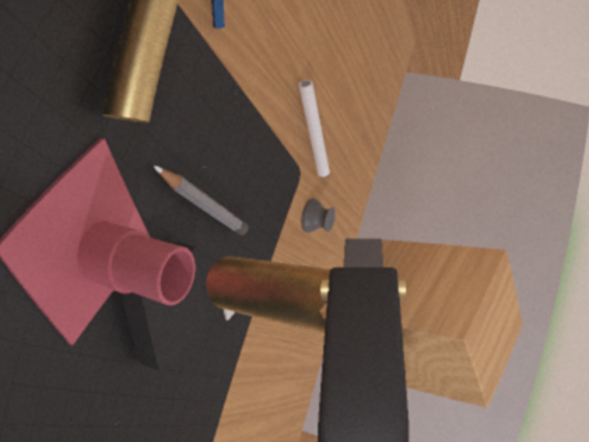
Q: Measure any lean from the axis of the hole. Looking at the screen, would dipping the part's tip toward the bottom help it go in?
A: No
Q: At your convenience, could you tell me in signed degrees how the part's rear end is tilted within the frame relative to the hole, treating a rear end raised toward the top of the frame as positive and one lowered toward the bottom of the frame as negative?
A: +3°
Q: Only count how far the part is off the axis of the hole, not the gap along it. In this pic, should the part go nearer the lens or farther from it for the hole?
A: Nearer
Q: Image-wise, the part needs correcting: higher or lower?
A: Lower
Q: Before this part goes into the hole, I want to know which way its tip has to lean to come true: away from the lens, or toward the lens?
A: Toward the lens
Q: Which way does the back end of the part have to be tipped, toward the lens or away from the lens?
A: Away from the lens
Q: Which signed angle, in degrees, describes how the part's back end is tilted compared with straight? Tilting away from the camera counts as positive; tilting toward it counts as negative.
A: -21°
